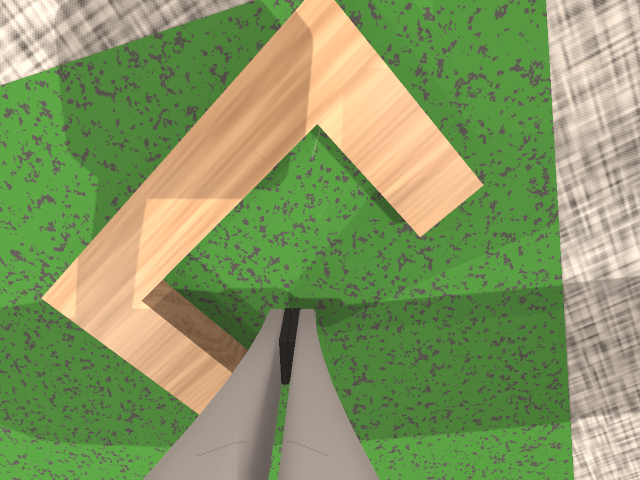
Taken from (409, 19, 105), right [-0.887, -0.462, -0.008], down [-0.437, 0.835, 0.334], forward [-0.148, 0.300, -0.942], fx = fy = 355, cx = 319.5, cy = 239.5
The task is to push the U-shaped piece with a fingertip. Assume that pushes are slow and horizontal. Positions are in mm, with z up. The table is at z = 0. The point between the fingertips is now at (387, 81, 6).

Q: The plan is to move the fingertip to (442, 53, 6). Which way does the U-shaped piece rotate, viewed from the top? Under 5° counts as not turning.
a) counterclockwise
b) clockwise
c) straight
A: b
